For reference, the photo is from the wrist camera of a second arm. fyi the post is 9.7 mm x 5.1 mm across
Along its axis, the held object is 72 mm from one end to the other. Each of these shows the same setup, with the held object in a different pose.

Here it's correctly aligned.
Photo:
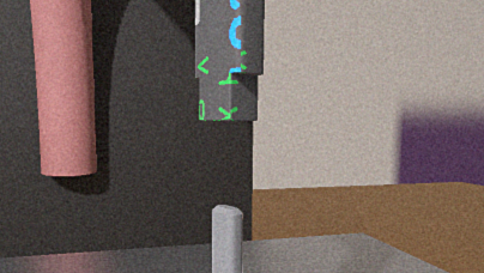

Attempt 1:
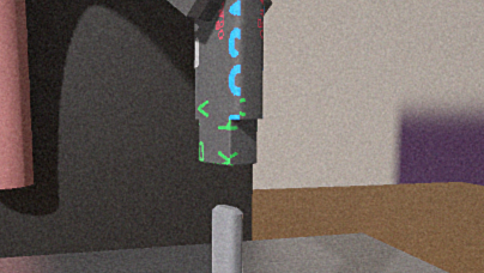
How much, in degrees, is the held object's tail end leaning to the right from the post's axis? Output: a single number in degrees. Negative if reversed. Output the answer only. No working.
-0.2

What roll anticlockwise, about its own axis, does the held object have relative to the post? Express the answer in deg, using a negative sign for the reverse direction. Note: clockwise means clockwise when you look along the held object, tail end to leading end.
0.0

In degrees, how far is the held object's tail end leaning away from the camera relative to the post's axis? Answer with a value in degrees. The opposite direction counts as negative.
-0.2

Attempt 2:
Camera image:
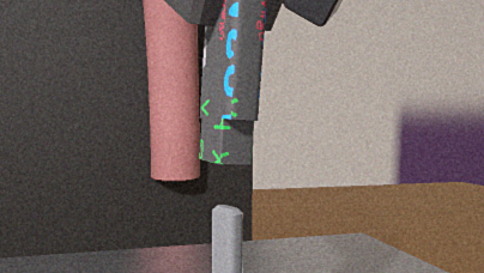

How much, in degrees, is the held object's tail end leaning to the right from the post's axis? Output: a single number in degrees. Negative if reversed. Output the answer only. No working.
3.5

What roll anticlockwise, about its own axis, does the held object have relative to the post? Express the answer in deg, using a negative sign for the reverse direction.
-11.8

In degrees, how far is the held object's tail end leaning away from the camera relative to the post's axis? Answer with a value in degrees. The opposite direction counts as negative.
0.3

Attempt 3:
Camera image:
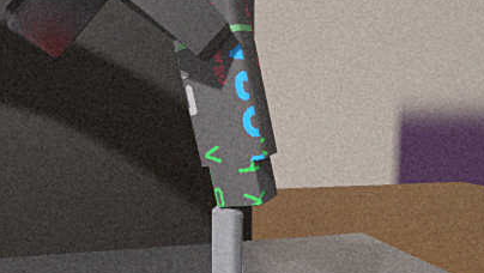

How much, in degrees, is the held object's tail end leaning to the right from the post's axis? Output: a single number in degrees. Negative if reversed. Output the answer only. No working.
-12.6

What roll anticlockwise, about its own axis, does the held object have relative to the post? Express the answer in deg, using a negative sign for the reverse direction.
18.7

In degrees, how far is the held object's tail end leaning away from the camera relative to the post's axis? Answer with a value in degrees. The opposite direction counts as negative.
-2.0
